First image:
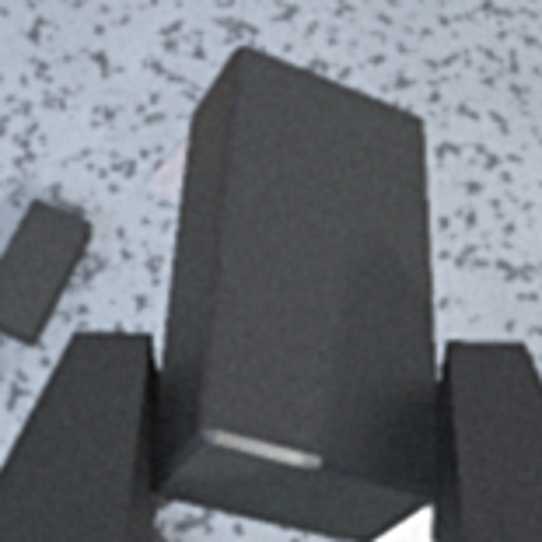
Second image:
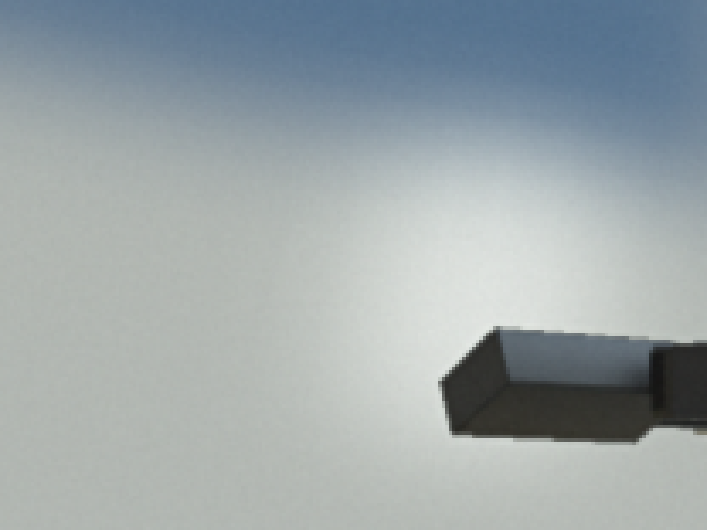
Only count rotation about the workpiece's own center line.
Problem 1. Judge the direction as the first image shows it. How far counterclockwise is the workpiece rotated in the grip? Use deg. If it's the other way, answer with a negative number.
-27

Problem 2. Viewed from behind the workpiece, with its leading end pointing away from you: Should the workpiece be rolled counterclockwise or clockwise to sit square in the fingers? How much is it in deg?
counterclockwise, 27°

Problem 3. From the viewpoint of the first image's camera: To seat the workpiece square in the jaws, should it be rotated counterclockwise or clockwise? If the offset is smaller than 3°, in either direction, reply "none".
counterclockwise
